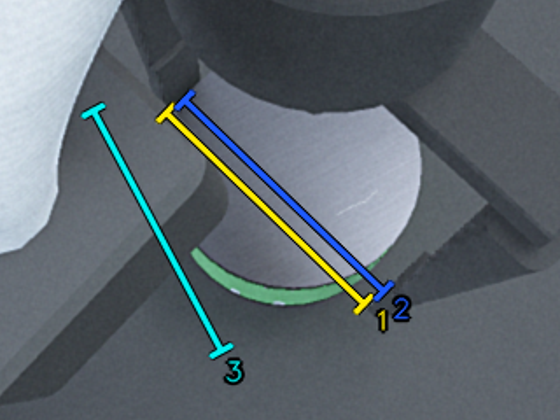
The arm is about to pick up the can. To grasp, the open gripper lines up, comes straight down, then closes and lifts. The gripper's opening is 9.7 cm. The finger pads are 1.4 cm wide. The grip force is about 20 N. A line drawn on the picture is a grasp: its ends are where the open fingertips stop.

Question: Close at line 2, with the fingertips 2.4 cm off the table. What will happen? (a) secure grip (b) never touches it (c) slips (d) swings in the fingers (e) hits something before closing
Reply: a
